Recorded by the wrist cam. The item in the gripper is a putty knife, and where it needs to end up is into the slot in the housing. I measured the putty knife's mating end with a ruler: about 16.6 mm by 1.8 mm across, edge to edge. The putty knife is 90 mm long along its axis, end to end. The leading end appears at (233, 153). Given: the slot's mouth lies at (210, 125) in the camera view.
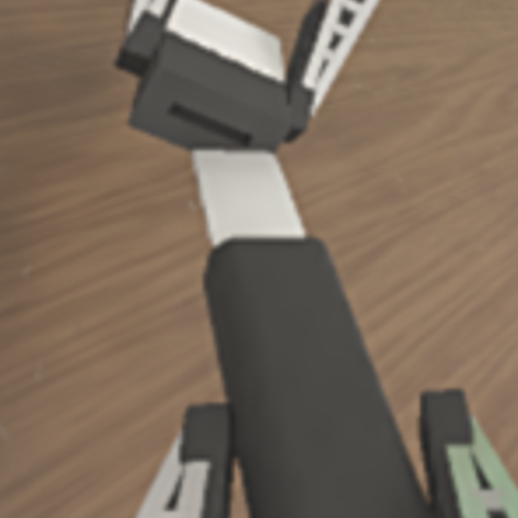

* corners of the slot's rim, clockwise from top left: (172, 101), (253, 136), (247, 147), (166, 113)
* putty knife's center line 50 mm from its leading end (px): (287, 338)
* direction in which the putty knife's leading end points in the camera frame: [-0.30, -0.51, 0.81]
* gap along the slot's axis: 4 mm
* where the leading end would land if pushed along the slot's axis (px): (233, 145)
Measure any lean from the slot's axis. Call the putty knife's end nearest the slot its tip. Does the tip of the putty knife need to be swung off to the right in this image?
Yes.
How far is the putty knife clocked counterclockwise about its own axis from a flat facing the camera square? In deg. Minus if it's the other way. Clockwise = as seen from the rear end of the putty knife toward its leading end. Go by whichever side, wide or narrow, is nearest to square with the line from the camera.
-23
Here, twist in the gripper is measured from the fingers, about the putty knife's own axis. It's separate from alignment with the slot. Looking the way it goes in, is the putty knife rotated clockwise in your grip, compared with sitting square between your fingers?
Yes
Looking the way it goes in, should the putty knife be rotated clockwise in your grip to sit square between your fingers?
No
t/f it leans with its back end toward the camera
false
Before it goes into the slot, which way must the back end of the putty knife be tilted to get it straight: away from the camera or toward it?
The back end must be tilted 5° toward the camera.
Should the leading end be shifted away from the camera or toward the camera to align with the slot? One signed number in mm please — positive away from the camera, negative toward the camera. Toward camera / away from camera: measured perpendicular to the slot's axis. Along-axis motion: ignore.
-5
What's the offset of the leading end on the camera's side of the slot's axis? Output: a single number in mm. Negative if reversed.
-5
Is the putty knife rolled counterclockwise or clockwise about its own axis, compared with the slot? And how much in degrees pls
counterclockwise, 17 degrees
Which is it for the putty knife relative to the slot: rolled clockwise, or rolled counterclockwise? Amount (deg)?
counterclockwise, 17 degrees
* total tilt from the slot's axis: 11 degrees
